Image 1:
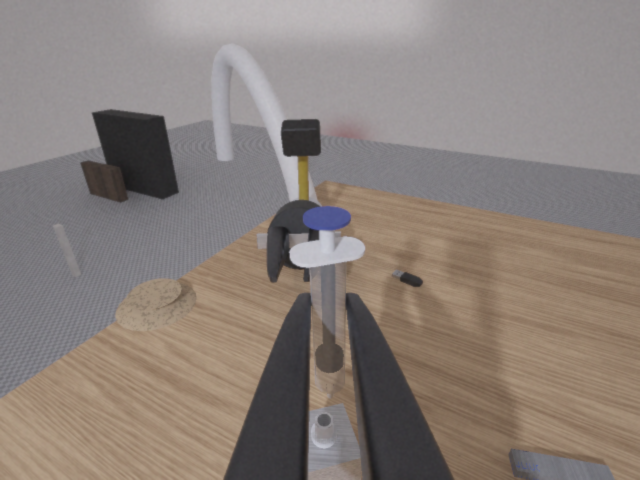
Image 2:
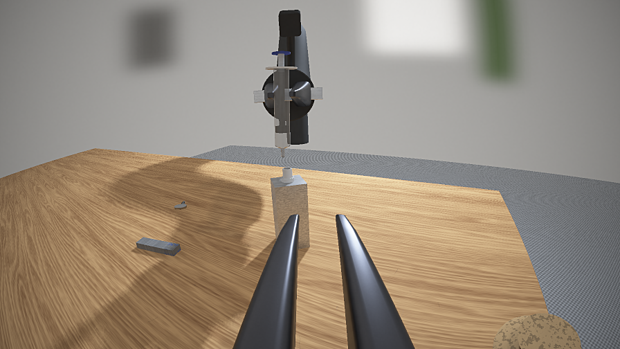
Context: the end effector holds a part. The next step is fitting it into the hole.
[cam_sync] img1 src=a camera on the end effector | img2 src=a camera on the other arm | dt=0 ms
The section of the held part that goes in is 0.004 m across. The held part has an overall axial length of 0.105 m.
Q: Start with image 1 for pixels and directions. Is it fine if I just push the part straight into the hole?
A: No. Move the part 2.9 mm to the left and 4.7 mm nearer to the camera. Then guide it straight in.
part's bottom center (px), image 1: [330, 396]
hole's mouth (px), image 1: [324, 420]
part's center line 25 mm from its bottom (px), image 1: [329, 362]
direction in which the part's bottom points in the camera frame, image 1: [0.03, 0.87, 0.49]
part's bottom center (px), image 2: [283, 157]
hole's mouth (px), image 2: [287, 168]
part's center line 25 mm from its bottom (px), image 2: [282, 132]
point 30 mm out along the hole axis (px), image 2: [285, 139]
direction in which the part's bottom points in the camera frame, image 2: [0.01, 0.96, 0.29]
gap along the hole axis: 13.3 mm
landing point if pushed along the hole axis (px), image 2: [283, 169]
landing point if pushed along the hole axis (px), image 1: [329, 412]
